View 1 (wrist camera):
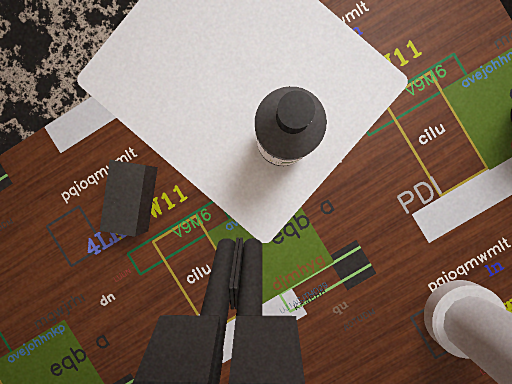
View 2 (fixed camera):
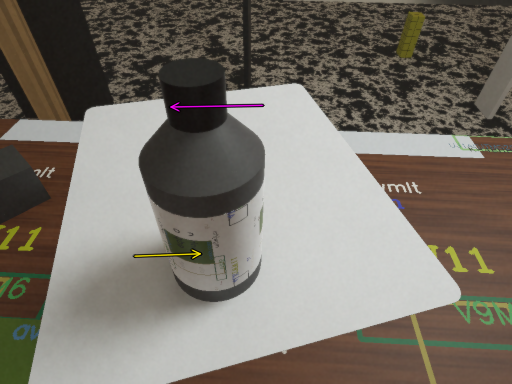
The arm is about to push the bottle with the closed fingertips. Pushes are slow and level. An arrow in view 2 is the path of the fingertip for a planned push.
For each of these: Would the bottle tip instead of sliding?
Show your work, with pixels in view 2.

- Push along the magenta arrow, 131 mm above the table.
Center of mass: [210, 206]
Path: [262, 105] to [171, 107]
The push is 131 mm up, and the edge of the base is 32 mm past the center of mass.
Tipping takes table friction over about 0.2, and most tables have more.
Answer: Yes.
